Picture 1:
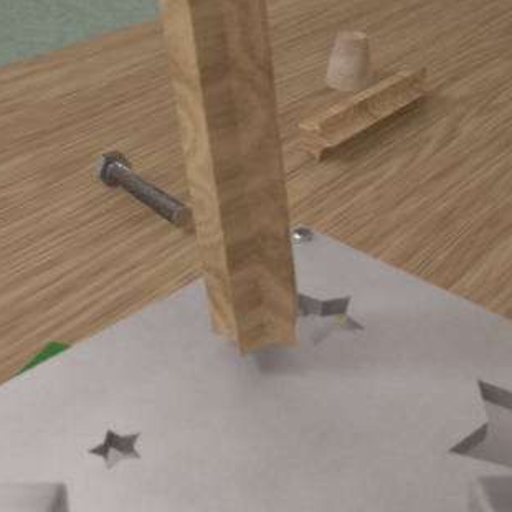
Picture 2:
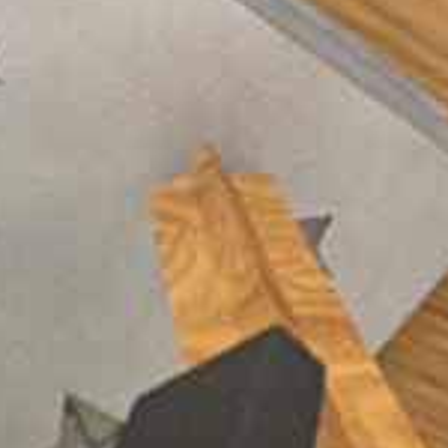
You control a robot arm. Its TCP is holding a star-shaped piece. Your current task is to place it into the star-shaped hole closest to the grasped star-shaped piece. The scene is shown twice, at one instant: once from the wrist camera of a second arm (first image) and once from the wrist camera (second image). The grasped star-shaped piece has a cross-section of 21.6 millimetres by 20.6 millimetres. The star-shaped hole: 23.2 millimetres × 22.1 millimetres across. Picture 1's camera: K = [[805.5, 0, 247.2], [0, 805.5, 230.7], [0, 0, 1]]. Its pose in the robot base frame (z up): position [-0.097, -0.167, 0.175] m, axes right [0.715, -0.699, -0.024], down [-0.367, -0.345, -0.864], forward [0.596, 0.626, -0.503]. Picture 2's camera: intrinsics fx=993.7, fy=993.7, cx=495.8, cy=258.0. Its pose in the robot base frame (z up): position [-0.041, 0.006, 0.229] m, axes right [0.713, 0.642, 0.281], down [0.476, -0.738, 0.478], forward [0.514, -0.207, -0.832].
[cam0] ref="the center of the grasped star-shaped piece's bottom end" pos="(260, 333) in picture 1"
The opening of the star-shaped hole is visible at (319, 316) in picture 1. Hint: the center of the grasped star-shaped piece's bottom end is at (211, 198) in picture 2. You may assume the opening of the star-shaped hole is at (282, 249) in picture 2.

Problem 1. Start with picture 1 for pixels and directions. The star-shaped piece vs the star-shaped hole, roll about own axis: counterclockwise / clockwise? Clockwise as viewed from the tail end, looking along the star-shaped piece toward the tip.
Clockwise
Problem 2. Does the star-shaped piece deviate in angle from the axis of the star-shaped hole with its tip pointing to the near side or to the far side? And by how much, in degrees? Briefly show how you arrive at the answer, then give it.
Tip at (260, 333)
50 mm back along its center line: (233, 132)
If it were straight, that would be at (256, 139)
The difference has a component of 8.8 px to the far side
At about 1.94 px/mm, that's 8.8 / 1.94 = 4.5 mm
Its tail end leans asin(4.5 / 50) = 5° that way, so its tip points to the near side
Final answer: 5° to the near side
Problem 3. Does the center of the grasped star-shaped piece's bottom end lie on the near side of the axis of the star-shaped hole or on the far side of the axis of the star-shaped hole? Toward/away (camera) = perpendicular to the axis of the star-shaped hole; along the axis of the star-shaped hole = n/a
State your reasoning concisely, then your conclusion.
Picture 1: tip at (260, 333), star-shaped hole at (319, 316)
Picture 2: tip at (211, 198), star-shaped hole at (282, 249)
Let g be the gap along the axis, d the offset away from picture 1's camera, and s the offset to the right in picture 1
s ≈ -14.5 mm
In picture 1 it looks -4.5 mm out along the axis: 0.81 g + 0.59 d + 0.03 s = -4.5
In picture 2 it looks -10.6 mm across the axis (right is positive): 1.0 d - 0.06 s = -10.6
Solving: g = 3.3 mm, d = -11.5 mm
Final answer: Near side
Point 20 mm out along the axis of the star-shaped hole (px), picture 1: (321, 248)
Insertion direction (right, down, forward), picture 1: [0.02, 0.86, 0.50]
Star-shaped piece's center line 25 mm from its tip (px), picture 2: (229, 248)
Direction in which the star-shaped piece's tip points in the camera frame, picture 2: [-0.36, -0.37, 0.85]
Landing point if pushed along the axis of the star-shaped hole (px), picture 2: (210, 191)
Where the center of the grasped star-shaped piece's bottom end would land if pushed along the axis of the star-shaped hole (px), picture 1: (260, 344)
